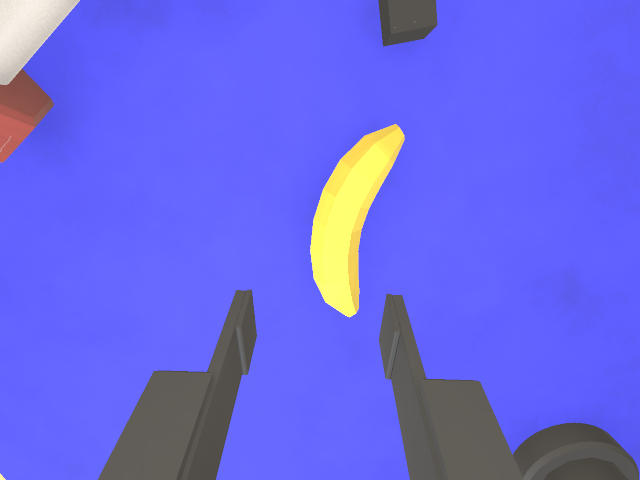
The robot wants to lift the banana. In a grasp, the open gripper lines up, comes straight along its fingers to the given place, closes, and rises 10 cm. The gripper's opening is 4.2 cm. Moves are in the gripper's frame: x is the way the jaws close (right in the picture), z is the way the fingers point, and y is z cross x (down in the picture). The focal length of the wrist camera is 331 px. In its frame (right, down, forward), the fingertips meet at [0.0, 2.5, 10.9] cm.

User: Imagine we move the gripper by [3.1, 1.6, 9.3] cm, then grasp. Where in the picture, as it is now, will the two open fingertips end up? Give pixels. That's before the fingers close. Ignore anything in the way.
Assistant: [338, 223] and [408, 225]

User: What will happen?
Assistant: A finger hits the banana on the way in.

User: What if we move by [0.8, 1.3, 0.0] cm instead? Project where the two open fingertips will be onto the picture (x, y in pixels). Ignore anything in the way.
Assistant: [279, 340] and [399, 344]

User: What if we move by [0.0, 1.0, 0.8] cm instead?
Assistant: [260, 317] and [375, 321]

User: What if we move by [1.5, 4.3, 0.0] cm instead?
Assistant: [300, 392] and [405, 396]

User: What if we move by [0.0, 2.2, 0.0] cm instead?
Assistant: [259, 357] and [374, 361]

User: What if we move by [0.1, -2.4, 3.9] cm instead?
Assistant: [270, 198] and [377, 201]

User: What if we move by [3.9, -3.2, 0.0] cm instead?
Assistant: [386, 232] and [538, 236]

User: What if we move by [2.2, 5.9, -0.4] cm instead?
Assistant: [318, 427] and [419, 431]

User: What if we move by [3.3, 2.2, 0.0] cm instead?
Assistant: [348, 360] and [464, 363]
